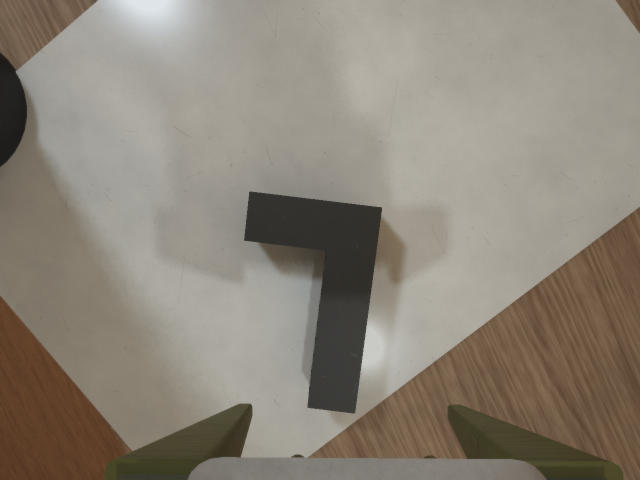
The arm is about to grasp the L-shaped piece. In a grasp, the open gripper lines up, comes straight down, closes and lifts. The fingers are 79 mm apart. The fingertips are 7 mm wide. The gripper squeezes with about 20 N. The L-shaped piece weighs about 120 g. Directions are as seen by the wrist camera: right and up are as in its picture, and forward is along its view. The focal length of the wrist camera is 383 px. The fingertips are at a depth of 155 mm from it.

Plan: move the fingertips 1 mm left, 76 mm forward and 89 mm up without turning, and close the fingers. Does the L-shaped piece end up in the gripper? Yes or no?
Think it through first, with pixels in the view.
Open fingertips: (272, 207) and (403, 207)
Their height above the table: 10 mm
Way in: a finger hits the L-shaped piece at (265, 202).
Answer: No
